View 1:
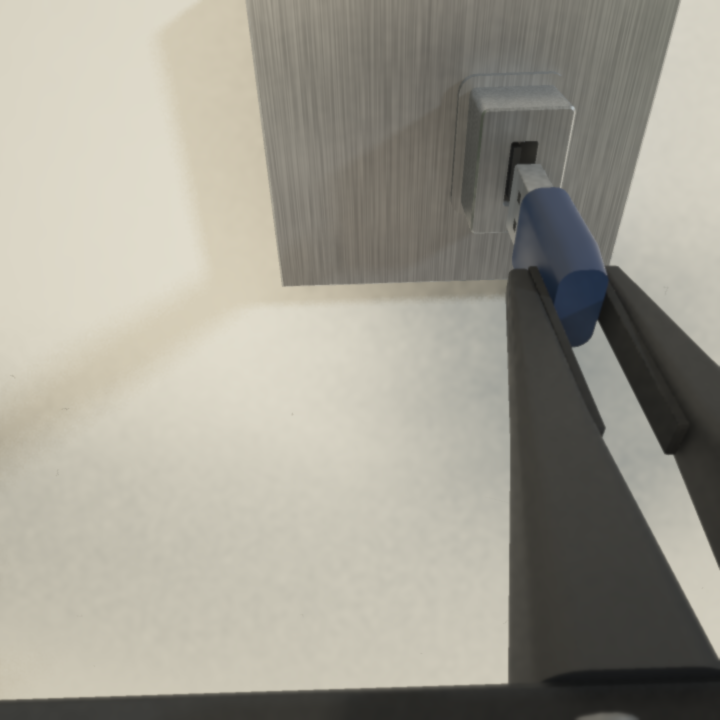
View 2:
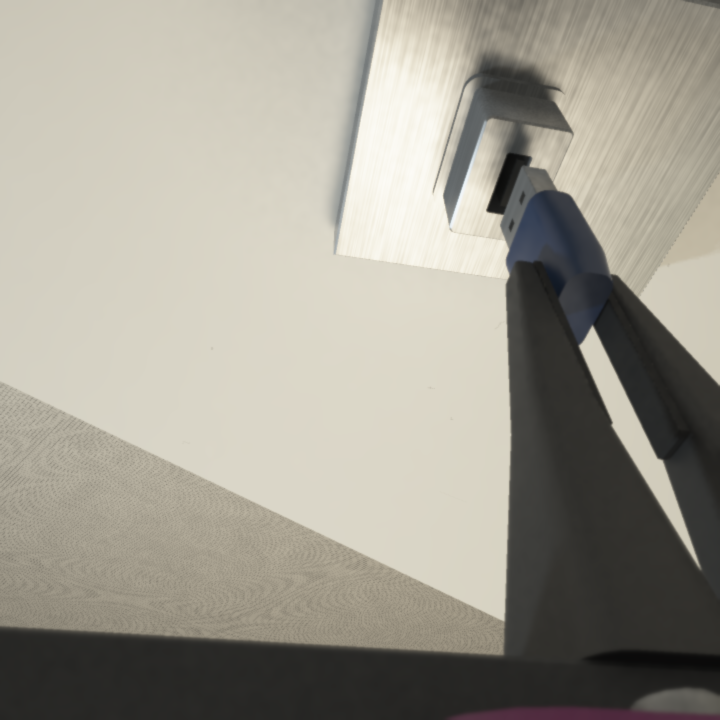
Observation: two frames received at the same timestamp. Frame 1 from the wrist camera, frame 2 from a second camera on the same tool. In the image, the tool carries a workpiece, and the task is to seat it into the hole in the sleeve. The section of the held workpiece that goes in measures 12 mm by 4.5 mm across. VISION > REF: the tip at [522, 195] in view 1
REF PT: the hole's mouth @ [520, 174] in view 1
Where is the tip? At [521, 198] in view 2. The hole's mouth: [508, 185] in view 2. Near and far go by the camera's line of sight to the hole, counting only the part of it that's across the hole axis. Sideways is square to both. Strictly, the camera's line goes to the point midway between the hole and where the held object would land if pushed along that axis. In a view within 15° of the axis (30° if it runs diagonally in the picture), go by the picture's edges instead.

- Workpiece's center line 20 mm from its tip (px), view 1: [551, 256]
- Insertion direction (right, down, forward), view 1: [-0.02, -0.64, 0.77]
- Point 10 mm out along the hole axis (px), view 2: [518, 213]
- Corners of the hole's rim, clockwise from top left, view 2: [507, 152], [533, 156], [509, 216], [485, 212]
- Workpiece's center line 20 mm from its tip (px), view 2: [550, 259]
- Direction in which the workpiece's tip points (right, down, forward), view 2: [-0.02, -0.67, 0.74]
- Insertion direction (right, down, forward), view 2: [-0.01, -0.70, 0.71]
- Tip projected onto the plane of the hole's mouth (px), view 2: [515, 180]
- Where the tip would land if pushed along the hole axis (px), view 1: [514, 181]
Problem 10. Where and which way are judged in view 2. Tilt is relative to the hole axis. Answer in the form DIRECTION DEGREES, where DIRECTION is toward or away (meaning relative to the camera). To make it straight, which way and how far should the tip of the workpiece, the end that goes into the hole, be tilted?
toward 1.9
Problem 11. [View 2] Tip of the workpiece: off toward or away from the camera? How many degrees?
Away, 1.9°
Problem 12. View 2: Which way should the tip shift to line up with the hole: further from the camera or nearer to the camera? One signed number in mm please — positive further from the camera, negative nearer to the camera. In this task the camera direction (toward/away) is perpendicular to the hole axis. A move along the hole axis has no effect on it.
0.4
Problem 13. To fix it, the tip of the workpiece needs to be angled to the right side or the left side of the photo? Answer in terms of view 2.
It needs to be angled to the right side.
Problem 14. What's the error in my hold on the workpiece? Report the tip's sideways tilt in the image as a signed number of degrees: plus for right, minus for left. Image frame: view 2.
-1.7°
